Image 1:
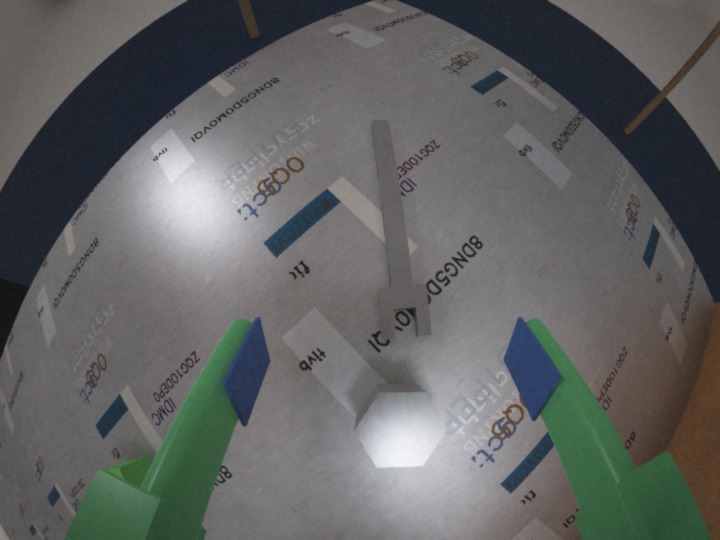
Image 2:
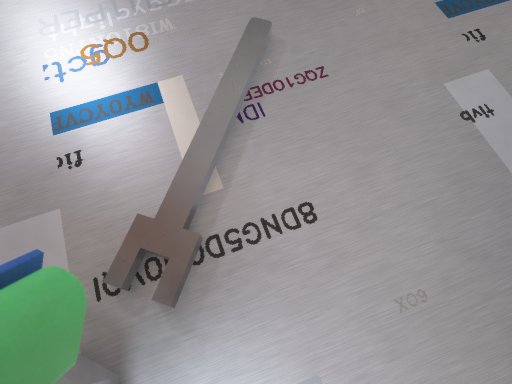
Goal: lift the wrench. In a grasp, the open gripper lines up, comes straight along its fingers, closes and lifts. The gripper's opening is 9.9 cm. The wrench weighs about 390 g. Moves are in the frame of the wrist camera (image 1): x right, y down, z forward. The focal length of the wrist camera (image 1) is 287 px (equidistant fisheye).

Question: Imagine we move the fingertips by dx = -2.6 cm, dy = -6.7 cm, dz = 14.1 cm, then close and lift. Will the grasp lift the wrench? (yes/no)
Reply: no

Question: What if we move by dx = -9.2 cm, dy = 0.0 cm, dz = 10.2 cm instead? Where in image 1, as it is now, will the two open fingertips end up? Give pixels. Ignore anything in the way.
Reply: (201, 303) and (318, 308)
